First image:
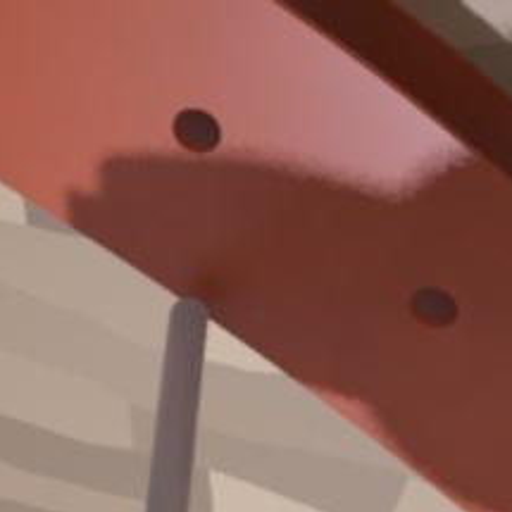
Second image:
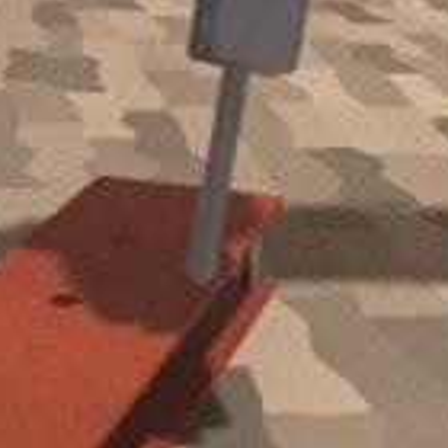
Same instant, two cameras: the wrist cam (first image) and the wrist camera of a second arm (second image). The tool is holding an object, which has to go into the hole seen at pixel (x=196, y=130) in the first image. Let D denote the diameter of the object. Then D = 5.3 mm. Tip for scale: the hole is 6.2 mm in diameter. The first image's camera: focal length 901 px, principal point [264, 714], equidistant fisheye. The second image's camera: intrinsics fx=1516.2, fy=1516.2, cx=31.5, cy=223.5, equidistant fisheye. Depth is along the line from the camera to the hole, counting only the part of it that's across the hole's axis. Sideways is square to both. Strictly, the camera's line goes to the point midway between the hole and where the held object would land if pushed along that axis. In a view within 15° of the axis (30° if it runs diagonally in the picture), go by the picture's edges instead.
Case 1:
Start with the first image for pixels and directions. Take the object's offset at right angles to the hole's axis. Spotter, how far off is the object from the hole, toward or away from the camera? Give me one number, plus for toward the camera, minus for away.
-21.7 mm
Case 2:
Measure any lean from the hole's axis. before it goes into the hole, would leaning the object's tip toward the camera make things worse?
yes
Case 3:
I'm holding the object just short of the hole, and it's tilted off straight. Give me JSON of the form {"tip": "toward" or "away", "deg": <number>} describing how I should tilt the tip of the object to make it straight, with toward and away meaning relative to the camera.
{"tip": "away", "deg": 3}
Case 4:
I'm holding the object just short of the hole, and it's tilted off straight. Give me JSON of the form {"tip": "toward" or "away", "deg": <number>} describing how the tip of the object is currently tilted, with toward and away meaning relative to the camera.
{"tip": "toward", "deg": 3}
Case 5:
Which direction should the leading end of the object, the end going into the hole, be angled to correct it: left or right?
right
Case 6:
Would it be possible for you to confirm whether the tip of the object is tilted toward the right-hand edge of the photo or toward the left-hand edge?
It is tilted toward the left-hand edge.
